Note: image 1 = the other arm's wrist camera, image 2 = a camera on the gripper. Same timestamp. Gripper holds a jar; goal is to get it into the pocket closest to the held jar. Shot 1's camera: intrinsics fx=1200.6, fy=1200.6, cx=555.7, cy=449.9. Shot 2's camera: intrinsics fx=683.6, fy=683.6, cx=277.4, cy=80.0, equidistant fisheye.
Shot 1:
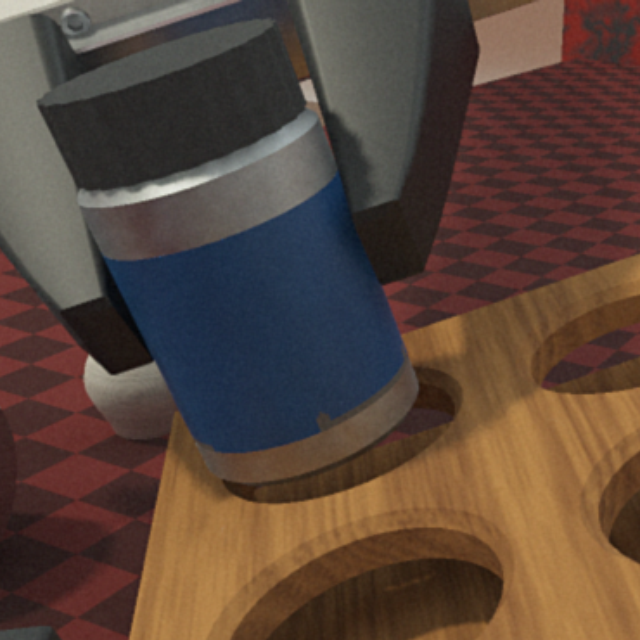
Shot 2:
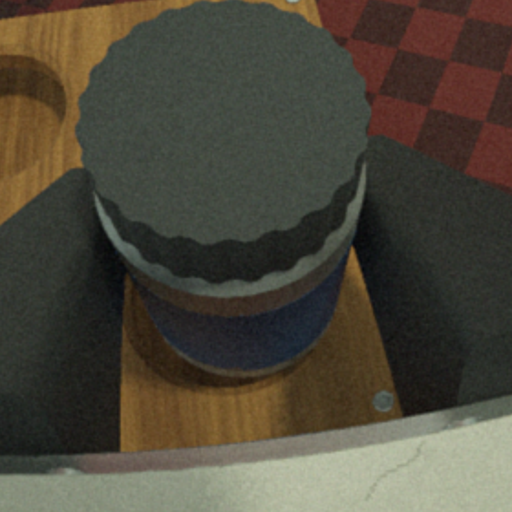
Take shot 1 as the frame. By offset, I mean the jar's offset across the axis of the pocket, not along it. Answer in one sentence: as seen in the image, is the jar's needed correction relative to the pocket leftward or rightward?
Its needed correction is rightward.

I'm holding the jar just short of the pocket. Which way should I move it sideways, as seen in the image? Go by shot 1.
Right.

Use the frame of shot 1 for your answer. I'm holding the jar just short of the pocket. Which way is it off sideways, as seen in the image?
Left.
